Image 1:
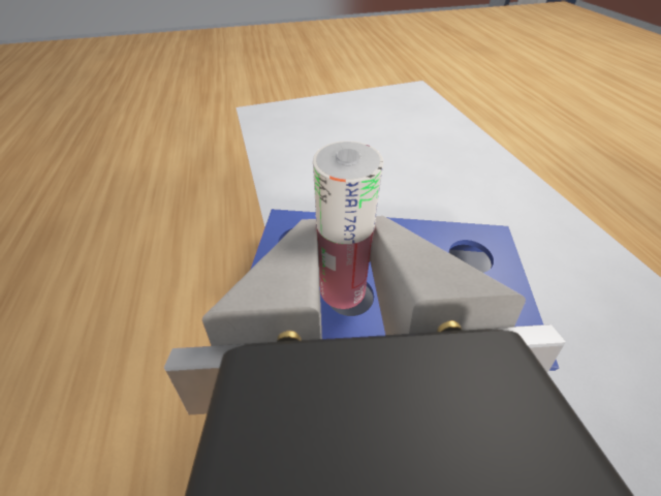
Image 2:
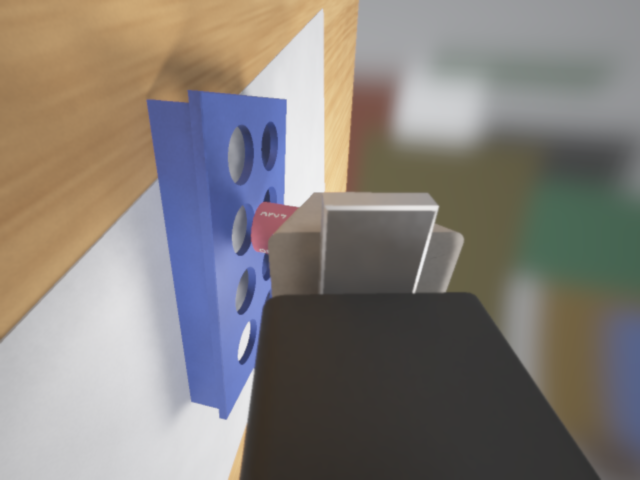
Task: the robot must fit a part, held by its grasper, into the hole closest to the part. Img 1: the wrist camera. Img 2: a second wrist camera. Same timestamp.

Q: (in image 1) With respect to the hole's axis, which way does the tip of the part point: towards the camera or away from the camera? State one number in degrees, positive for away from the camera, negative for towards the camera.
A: 0
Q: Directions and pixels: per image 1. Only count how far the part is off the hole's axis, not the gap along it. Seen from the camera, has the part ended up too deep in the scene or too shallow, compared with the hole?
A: Too shallow
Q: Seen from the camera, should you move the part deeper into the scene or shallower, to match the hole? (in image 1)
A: Deeper
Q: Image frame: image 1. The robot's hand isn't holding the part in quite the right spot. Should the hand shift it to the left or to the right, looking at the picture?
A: It should shift it to the right.
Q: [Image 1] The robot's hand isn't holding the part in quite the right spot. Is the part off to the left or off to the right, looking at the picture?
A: It's off to the left.
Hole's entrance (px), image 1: (350, 294)
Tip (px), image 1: (342, 289)
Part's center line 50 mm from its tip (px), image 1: (345, 209)
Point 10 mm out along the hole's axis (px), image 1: (351, 283)
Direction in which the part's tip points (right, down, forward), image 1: [0.01, 0.65, 0.76]
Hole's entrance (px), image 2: (244, 229)
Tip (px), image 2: (260, 226)
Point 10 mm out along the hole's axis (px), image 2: (266, 233)
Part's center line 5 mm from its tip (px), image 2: (272, 228)
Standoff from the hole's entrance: 8.6 mm
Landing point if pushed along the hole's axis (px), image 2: (241, 223)
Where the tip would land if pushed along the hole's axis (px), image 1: (342, 298)
